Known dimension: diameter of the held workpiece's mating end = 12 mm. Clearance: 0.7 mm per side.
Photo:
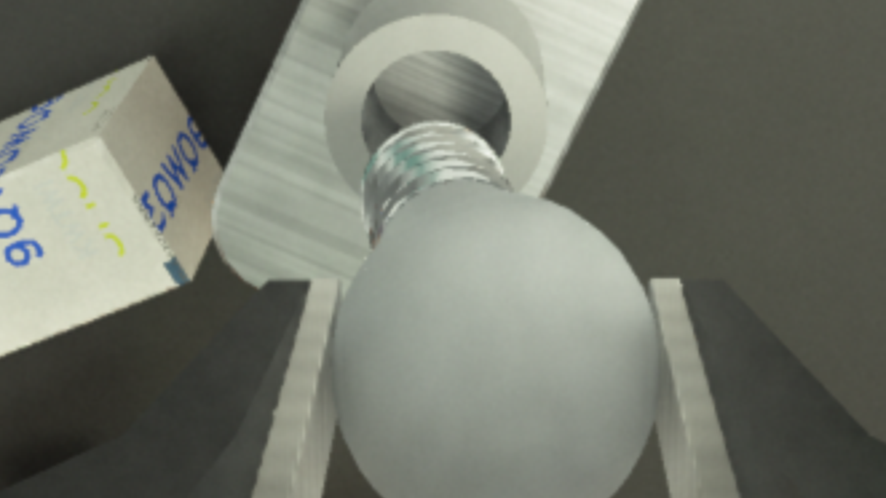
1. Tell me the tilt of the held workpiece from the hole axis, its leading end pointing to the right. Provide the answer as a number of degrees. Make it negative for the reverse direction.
-12
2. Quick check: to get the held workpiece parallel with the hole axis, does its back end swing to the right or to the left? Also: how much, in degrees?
left, 12 degrees
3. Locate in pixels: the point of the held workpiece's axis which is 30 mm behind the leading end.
[513, 408]
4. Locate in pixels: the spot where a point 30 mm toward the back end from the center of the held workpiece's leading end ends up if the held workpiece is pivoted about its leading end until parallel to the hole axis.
[405, 412]
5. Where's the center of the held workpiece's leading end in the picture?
[430, 186]
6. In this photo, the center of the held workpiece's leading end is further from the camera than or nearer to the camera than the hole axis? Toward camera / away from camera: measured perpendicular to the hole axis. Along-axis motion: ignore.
further
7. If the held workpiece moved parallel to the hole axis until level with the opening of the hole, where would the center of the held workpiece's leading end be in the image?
[436, 133]
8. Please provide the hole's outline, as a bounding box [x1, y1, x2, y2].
[361, 50, 511, 192]
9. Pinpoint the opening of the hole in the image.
[436, 121]
